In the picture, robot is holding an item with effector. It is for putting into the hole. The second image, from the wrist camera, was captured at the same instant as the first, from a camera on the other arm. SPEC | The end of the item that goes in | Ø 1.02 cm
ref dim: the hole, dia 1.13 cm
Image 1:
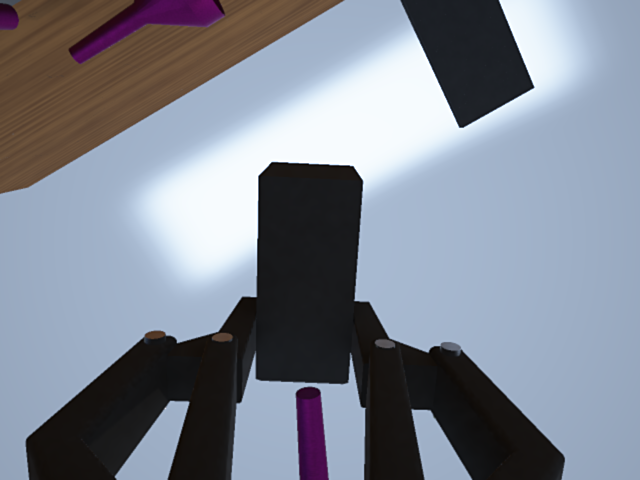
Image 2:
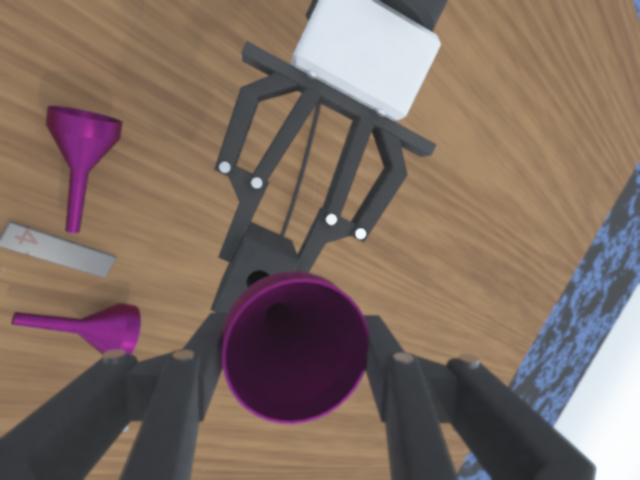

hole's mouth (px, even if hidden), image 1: [306, 358]
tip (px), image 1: [308, 392]
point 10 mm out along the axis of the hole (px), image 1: [305, 385]
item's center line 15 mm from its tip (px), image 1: [311, 435]
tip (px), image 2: [262, 288]
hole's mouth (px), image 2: [259, 282]
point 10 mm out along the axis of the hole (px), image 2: [259, 289]
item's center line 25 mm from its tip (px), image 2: [272, 304]
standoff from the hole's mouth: 12 mm
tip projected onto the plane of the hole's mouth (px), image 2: [262, 281]
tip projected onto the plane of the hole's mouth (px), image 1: [309, 360]
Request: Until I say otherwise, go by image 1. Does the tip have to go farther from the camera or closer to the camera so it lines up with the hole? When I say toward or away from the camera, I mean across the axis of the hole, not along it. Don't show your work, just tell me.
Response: farther
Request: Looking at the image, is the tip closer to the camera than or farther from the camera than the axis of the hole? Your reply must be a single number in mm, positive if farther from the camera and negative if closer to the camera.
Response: -1
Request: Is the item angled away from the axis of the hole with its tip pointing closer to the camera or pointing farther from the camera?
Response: farther
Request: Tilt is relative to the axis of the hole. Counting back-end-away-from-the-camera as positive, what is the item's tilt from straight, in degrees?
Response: -5 degrees
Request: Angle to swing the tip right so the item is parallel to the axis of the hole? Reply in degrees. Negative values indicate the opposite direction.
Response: 6
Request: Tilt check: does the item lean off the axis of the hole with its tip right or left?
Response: left
